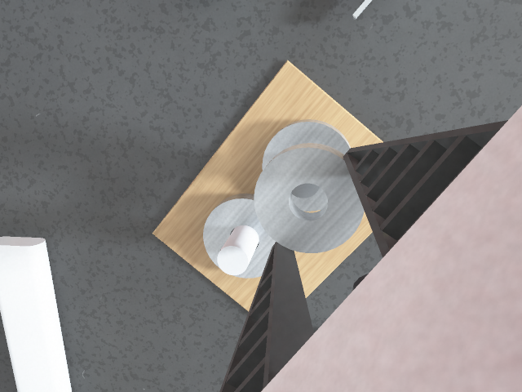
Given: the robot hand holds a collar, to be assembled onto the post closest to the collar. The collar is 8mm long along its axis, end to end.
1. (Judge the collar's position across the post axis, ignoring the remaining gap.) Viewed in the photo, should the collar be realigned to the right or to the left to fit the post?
Left
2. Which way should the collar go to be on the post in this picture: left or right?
left
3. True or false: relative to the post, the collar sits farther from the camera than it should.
True
